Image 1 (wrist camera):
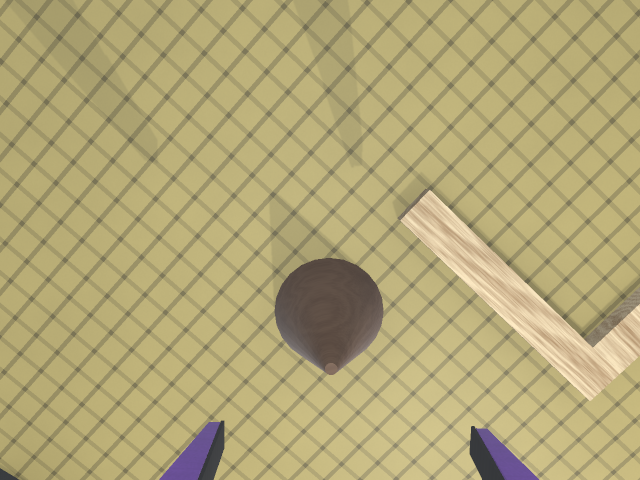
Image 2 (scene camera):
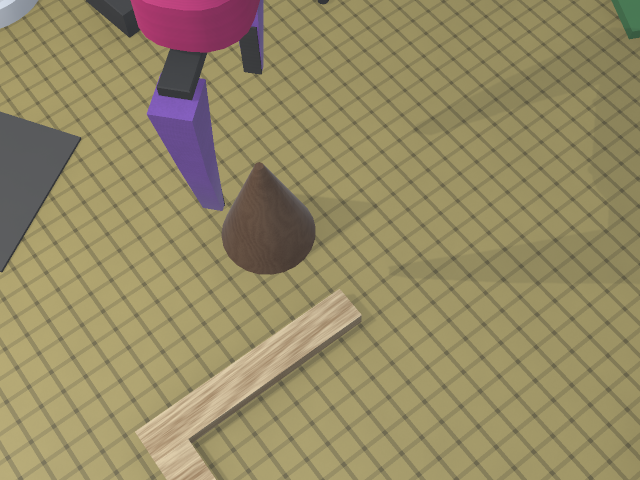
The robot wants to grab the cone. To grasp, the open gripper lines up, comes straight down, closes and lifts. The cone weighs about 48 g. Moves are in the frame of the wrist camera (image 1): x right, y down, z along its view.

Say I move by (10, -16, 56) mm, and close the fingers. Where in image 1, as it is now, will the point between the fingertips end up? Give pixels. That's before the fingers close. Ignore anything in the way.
(362, 351)

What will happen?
It's held firmly, and lifts cleanly.

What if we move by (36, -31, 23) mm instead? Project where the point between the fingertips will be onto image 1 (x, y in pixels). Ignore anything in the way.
(437, 331)

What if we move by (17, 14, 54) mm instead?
(378, 420)

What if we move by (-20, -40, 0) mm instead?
(285, 318)

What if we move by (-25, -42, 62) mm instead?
(284, 292)
